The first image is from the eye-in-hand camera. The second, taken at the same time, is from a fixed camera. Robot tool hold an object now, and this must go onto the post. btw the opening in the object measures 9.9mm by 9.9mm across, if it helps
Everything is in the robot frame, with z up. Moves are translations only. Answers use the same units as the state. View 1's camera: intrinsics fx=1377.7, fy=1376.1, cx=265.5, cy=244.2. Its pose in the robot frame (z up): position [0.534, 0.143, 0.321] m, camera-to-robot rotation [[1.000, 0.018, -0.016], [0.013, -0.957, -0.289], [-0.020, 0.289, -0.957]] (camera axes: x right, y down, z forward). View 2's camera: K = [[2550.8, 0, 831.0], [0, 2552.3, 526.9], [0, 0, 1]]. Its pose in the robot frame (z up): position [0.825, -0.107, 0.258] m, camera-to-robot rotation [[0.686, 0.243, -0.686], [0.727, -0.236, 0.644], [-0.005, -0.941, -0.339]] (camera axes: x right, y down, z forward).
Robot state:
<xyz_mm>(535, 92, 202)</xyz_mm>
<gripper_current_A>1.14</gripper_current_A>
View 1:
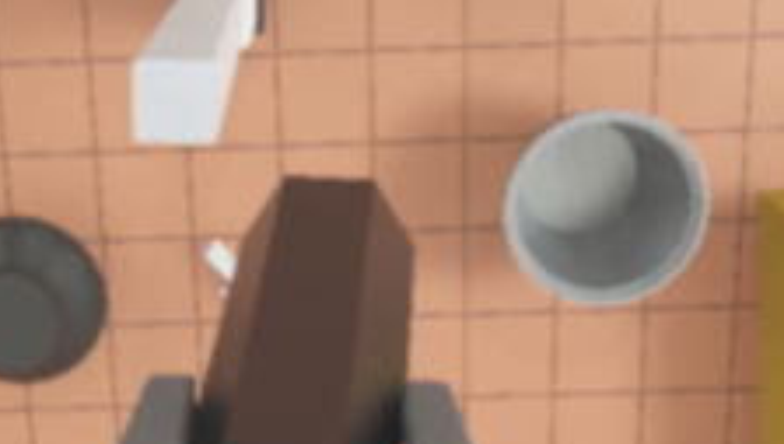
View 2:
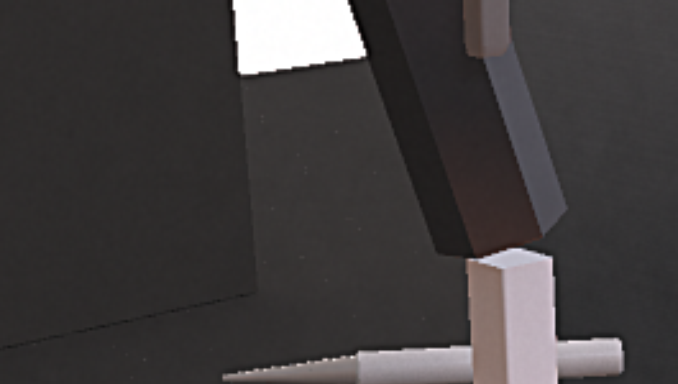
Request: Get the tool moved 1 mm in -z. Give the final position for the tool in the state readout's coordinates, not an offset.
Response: (535, 92, 201)
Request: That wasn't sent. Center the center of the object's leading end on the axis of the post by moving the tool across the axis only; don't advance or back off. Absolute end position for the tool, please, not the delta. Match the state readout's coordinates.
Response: (517, 106, 202)
